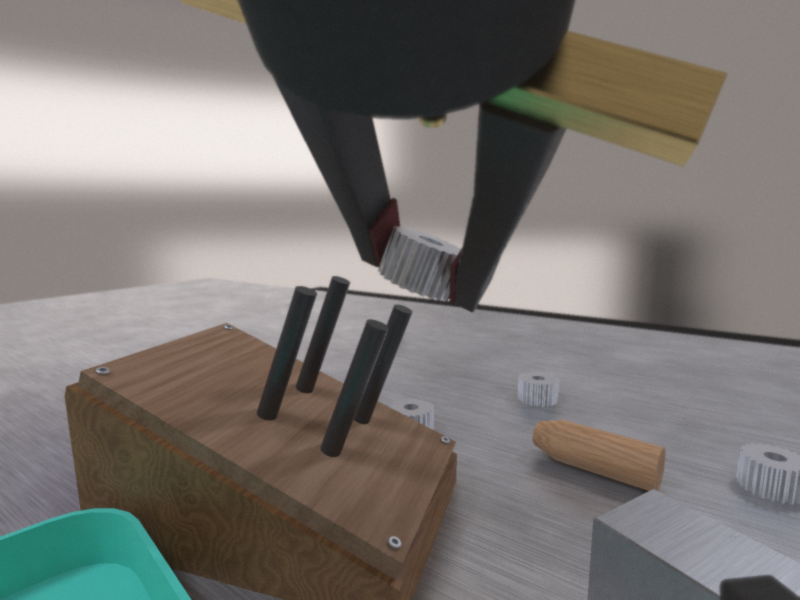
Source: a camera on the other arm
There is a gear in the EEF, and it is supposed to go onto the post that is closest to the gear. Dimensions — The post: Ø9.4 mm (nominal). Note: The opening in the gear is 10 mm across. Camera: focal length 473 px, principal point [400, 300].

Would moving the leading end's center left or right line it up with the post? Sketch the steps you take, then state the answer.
Leading end at [415, 283], post at [377, 324]
Gap along the axis ≈ 21.9 mm
Pushed straight on, it lands at [395, 333]
Its miss has a component of 19.9 px right
Scale that way ≈ 2.53 px/mm
Offset = 19.9 / 2.53 = 7.9 mm
=> left
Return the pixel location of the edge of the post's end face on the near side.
[375, 328]
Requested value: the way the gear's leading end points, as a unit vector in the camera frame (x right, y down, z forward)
[-0.34, 0.90, 0.28]
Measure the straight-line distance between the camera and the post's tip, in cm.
18.9 cm
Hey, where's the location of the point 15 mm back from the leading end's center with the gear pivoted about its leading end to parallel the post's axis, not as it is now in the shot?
[429, 246]
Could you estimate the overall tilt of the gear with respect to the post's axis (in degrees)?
0°
